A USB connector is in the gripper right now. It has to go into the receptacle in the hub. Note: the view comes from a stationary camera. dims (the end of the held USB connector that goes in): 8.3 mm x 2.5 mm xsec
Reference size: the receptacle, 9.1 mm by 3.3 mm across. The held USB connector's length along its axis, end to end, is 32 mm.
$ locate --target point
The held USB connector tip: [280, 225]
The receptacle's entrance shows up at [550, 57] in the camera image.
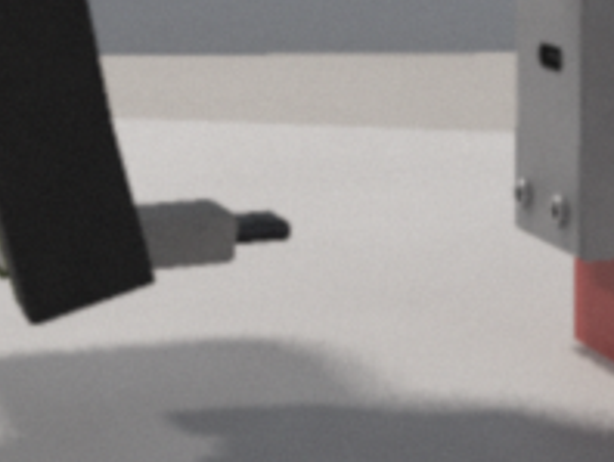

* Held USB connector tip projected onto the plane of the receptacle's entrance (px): [553, 205]
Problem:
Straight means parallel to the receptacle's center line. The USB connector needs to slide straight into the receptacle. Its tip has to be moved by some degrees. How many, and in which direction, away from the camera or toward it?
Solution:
5 degrees, toward the camera.
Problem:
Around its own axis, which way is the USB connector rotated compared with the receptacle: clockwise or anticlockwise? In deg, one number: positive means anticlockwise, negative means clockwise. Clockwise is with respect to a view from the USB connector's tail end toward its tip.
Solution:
-3
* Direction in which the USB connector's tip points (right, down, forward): [0.85, 0.00, 0.53]
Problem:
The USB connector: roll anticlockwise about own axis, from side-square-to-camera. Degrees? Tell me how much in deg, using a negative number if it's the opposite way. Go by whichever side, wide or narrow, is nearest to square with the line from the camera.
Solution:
-14
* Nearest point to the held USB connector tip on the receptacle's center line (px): [278, 69]
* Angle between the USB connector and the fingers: 74°
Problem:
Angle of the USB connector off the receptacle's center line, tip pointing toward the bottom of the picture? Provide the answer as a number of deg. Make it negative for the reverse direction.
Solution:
-1
